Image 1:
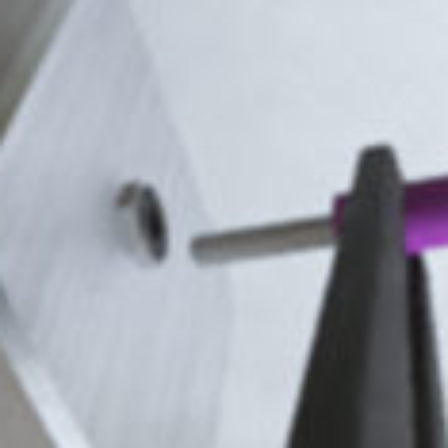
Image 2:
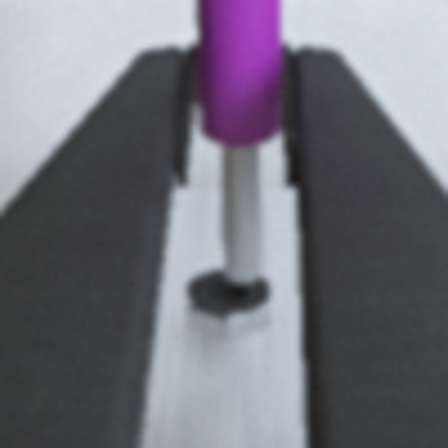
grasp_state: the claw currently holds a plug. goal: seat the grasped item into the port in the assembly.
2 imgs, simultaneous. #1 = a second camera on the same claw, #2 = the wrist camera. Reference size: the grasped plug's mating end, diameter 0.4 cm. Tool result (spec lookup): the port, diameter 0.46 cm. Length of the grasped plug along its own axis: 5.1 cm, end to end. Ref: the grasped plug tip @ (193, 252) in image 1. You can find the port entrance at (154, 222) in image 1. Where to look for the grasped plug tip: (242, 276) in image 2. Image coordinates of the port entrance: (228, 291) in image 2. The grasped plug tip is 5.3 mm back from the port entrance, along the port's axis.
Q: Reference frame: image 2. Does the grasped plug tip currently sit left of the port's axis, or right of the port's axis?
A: Right
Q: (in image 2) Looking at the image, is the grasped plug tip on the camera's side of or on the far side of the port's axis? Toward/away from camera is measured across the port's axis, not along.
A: Camera's side
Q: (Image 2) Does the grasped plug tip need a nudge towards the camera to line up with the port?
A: No
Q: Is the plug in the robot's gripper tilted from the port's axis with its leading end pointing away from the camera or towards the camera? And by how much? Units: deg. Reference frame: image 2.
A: Away, 2.4 deg
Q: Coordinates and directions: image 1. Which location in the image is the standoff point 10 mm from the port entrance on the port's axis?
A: (232, 208)
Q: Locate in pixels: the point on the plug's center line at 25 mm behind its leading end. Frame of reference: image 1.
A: (401, 218)
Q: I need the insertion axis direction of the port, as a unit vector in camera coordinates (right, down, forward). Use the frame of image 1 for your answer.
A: [-0.97, 0.21, 0.11]
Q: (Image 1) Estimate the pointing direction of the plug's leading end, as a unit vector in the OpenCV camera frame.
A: [-0.97, 0.19, 0.15]
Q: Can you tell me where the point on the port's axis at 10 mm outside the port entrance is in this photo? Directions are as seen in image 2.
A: (227, 213)
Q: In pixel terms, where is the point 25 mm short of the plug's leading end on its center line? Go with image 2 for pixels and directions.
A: (239, 63)
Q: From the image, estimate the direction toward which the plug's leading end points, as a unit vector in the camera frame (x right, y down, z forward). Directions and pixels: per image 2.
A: [0.00, 0.93, 0.37]
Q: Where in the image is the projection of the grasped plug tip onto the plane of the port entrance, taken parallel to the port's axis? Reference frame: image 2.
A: (243, 317)
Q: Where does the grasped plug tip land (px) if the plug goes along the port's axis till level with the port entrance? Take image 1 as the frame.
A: (152, 259)
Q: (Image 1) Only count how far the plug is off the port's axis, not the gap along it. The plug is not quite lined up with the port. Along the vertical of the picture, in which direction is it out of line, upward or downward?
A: Downward
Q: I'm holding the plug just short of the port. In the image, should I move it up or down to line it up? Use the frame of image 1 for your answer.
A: up
